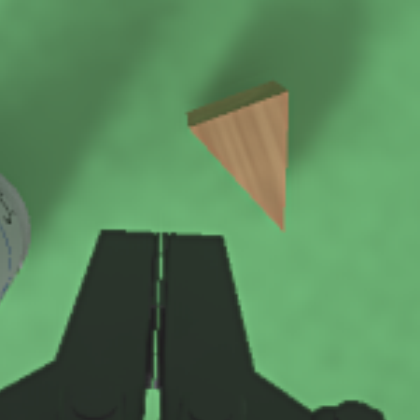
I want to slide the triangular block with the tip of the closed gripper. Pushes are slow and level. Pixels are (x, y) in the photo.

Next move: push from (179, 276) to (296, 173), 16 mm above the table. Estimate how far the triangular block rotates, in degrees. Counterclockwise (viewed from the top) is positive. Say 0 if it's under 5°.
50
